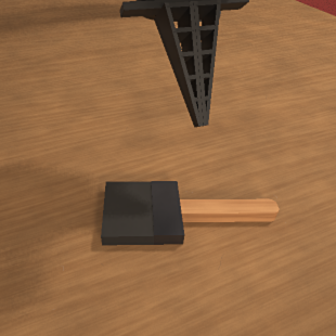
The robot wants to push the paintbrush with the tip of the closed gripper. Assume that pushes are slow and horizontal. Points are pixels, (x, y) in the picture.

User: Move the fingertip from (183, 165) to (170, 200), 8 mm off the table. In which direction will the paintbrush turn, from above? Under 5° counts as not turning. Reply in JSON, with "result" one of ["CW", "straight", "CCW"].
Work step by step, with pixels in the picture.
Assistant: In the picture, it goes mostly down.
The center of mass is at (169, 210).
The push's line passes through the center of mass.
Pushing down, through the center of mass, slides it with almost no turn.
Answer: {"result": "straight"}
